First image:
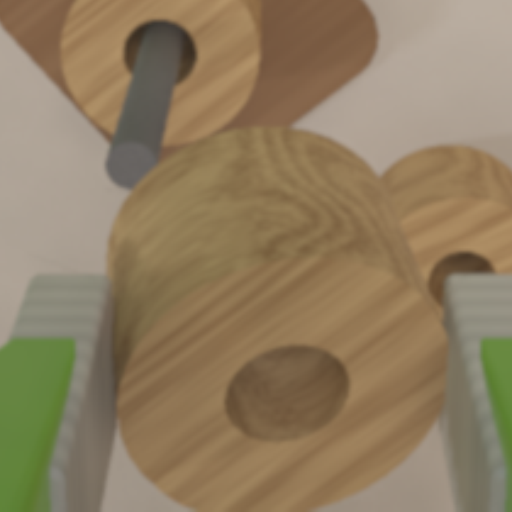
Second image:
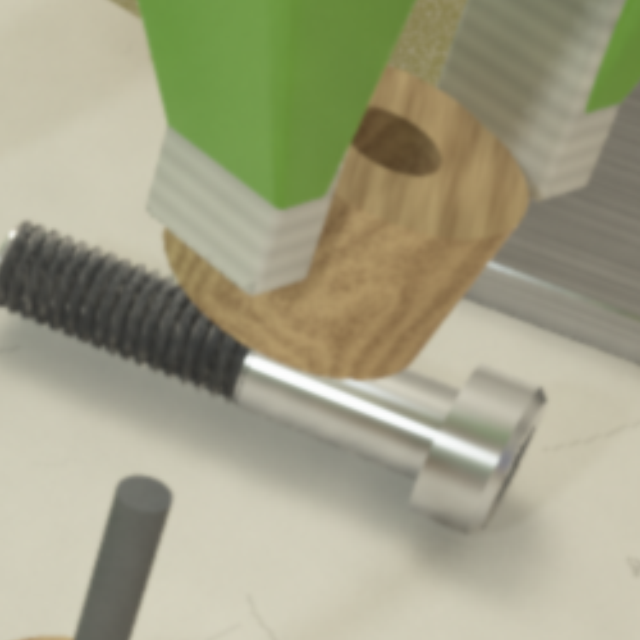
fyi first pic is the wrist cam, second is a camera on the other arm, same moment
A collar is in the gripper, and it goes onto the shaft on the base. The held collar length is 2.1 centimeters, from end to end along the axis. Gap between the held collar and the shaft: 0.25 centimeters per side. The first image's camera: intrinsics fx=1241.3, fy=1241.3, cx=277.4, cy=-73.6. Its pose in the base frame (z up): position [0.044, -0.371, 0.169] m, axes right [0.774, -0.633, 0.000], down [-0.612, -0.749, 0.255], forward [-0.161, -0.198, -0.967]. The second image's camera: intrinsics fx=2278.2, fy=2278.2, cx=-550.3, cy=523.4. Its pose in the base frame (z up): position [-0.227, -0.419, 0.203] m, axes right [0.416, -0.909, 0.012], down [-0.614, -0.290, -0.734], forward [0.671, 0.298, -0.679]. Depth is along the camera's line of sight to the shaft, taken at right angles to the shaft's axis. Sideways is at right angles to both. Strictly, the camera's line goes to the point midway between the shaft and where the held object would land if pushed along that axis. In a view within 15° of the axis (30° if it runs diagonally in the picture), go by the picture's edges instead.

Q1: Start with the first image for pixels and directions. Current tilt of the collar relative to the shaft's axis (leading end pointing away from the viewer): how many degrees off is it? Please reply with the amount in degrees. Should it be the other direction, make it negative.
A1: -8.2
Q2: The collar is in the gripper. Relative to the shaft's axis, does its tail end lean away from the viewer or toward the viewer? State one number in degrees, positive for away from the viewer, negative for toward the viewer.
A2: 8.2
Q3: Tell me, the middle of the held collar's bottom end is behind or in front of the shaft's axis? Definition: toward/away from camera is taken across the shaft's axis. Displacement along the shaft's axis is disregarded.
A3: In front
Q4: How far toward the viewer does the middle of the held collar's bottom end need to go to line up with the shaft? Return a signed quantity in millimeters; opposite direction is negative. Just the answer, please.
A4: -4.4
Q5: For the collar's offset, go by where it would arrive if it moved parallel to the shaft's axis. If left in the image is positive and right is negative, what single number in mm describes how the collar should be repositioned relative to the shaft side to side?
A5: +15.2 mm
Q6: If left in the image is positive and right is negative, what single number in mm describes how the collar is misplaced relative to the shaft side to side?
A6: -15.2 mm
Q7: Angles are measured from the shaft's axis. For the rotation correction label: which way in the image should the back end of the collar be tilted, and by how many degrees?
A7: Left, 11.2°
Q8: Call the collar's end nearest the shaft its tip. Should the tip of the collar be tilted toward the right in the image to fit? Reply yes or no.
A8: yes
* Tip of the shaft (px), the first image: [131, 166]
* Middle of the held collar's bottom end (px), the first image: [252, 248]
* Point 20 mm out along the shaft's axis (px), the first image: [110, 246]
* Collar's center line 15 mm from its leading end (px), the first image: [277, 349]
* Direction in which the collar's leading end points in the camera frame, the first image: [-0.17, -0.41, 0.90]
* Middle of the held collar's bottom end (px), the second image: [291, 284]
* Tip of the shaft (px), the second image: [144, 493]
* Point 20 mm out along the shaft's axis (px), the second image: [184, 358]
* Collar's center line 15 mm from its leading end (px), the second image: [361, 181]
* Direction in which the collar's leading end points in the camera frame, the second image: [-0.24, 0.66, 0.71]
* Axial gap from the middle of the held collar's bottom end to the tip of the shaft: 23.9 mm
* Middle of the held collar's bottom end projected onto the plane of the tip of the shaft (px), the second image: [239, 445]
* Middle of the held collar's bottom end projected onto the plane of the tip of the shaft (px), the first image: [256, 151]
